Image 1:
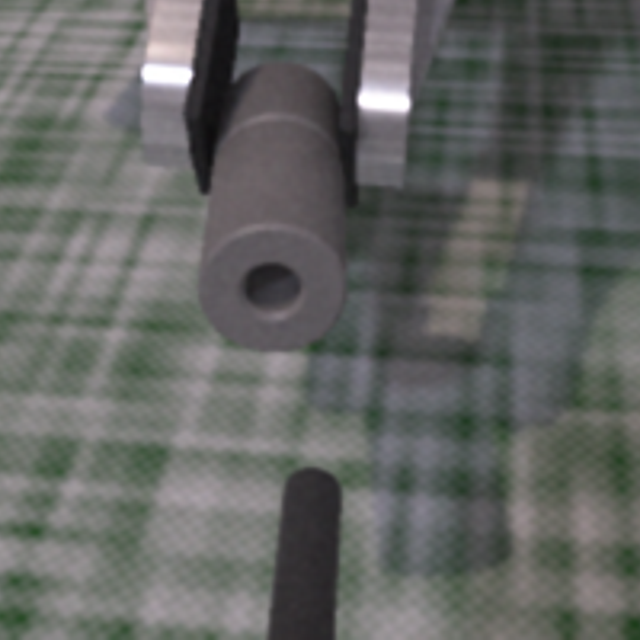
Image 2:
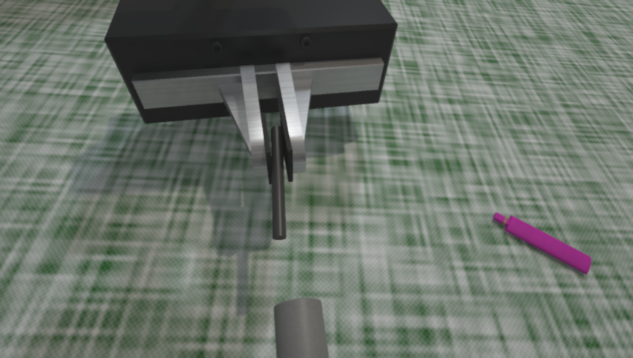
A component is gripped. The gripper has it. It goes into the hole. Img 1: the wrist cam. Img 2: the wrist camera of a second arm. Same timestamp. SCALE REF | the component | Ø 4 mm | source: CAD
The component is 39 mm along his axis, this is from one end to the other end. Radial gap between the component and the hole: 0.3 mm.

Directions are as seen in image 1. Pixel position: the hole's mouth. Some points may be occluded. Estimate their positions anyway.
(272, 291)

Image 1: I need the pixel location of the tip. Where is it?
(312, 493)

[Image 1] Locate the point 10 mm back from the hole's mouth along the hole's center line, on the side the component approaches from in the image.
(268, 372)

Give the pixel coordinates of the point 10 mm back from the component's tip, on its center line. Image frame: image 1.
(303, 603)

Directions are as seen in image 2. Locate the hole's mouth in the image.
(297, 303)

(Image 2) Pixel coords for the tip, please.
(279, 237)

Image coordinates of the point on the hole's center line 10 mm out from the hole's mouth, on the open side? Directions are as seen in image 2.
(293, 265)

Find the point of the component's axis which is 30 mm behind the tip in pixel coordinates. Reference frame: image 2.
(277, 151)

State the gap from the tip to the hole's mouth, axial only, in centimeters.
1.93 cm

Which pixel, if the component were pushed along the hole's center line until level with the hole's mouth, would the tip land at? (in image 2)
(284, 307)

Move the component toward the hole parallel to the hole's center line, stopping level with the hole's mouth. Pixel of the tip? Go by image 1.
(313, 319)

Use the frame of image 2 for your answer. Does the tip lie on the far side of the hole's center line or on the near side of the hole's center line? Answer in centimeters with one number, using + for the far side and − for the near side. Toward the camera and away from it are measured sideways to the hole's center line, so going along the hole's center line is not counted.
0.25

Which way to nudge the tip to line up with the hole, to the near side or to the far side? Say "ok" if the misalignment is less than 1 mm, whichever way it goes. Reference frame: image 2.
near side

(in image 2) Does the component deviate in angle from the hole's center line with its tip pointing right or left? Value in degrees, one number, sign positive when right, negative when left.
-3.0

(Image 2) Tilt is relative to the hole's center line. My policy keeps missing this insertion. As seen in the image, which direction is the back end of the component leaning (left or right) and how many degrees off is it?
Right, 3.0 degrees

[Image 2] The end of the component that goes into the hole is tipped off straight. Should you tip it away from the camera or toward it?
toward

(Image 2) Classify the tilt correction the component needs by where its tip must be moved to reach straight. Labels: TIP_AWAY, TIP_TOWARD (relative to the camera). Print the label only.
TIP_TOWARD

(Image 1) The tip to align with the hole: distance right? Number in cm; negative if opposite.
-0.33

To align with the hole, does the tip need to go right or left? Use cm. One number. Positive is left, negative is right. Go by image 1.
0.33

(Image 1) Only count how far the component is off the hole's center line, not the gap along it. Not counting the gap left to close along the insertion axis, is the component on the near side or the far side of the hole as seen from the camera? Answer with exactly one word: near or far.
far
